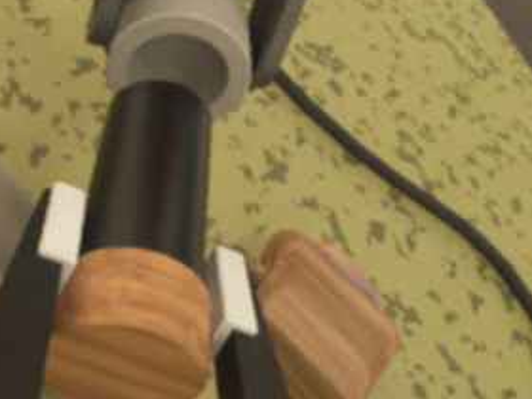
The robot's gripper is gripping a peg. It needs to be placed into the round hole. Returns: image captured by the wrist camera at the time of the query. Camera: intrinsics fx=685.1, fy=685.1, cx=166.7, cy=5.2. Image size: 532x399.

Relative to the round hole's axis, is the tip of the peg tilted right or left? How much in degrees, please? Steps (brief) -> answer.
Tip at (159, 117)
50 mm back along its center line: (129, 321)
If it were straight, that would be at (138, 322)
The difference has a component of 9.2 px left
At about 6.06 px/mm, that's 9.2 / 6.06 = 1.5 mm
Its tail end leans asin(1.5 / 50) = 2° that way, so its tip points right
Answer: Right, 2°
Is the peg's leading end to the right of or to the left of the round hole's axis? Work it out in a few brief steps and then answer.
Tip at (159, 117), round hole at (177, 75)
Gap along the axis ≈ 12.5 mm
Pushed straight in, it lands at (163, 81)
Its miss has a component of 13.7 px left
Scale that way ≈ 4.16 px/mm
Offset = 13.7 / 4.16 = 3.3 mm
Answer: Left
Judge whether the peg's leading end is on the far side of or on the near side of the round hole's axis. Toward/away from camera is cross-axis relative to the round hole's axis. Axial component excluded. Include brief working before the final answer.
Tip at (159, 117), round hole at (177, 75)
Gap along the axis ≈ 12.5 mm
Pushed straight in, it lands at (163, 81)
Its miss has a component of 8.0 px to the far side
Scale that way ≈ 3.25 px/mm
Offset = 8.0 / 3.25 = 2.5 mm
Answer: Far side
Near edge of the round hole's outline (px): (181, 33)
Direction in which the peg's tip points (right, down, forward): [0.09, -0.54, 0.84]
